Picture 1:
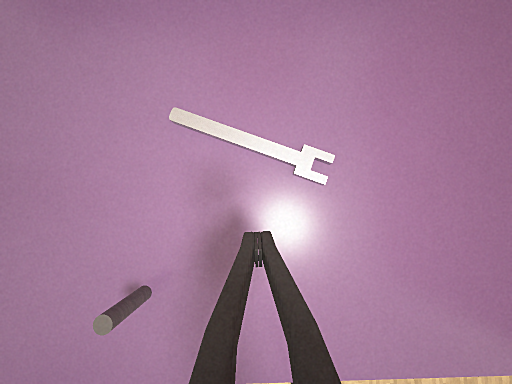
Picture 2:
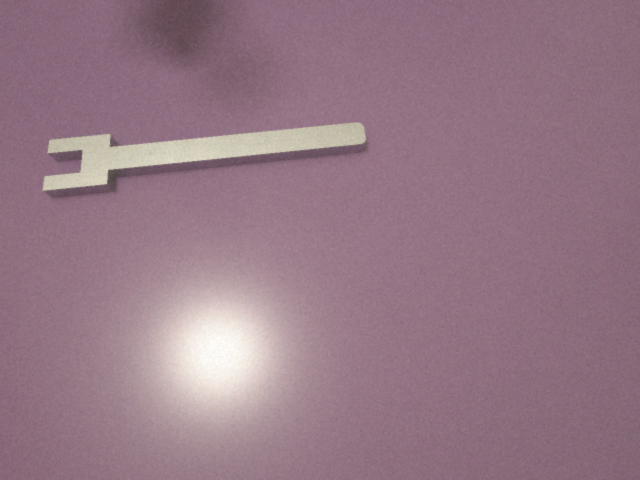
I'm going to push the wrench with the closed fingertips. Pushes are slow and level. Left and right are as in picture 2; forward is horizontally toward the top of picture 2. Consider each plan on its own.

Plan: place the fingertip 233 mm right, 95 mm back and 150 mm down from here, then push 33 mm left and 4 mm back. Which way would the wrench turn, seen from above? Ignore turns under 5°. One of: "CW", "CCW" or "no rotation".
no rotation

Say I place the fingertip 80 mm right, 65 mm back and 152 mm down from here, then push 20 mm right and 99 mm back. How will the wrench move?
It slides, and turns clockwise by about 30° (seen from above).

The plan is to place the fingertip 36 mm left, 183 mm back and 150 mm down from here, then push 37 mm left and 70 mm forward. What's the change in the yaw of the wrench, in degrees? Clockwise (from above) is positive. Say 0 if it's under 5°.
18

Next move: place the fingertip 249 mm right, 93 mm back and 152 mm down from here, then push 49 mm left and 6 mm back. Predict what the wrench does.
It slides along with almost no turn.

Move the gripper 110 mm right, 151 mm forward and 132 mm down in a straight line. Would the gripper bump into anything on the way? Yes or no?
Yes
